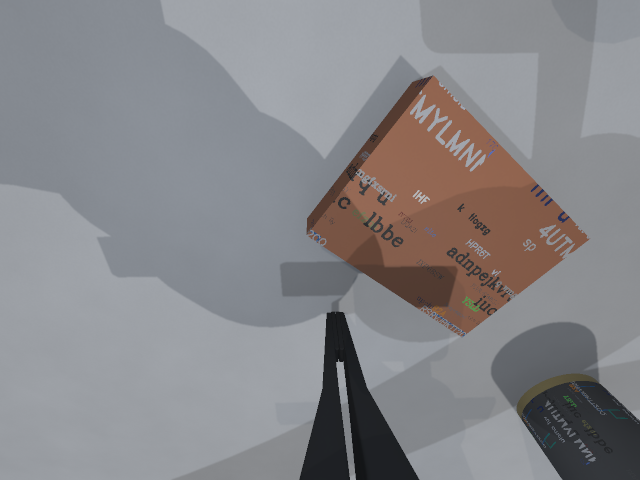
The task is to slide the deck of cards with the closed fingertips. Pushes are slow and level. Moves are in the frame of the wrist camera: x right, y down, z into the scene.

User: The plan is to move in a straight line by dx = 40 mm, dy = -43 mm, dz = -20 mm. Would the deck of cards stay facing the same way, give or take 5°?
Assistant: Yes.

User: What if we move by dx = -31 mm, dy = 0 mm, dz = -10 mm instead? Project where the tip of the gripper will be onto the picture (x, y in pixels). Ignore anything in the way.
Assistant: (269, 323)

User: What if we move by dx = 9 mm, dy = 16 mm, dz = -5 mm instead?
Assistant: (354, 353)

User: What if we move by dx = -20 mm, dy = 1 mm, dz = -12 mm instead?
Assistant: (292, 326)
